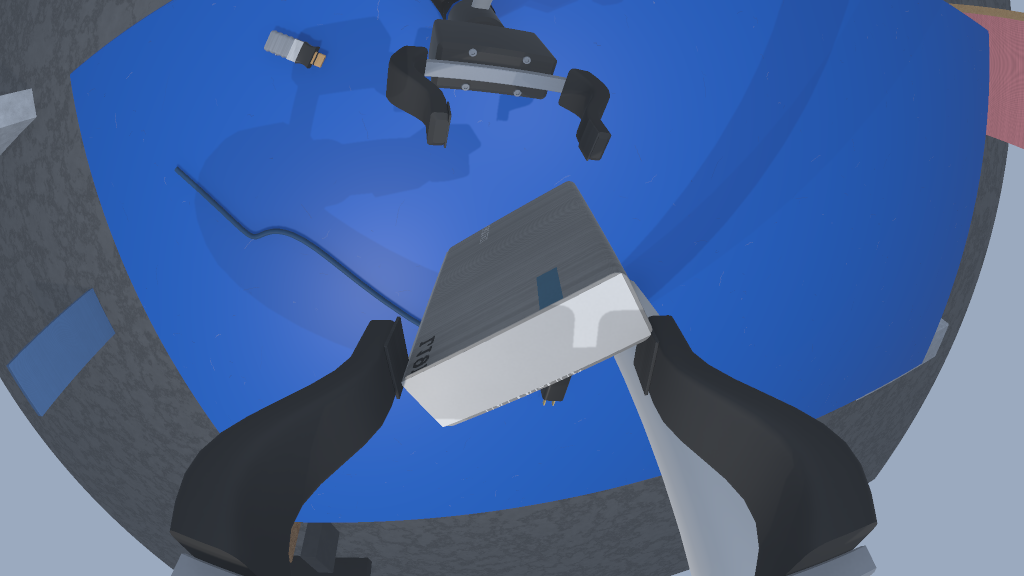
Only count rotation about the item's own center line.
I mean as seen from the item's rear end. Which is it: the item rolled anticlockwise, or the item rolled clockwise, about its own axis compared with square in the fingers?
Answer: anticlockwise
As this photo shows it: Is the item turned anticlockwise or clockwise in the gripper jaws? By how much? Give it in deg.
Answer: anticlockwise, 29.6°
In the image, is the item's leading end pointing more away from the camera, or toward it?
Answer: away
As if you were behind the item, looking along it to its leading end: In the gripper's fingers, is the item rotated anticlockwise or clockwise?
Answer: anticlockwise
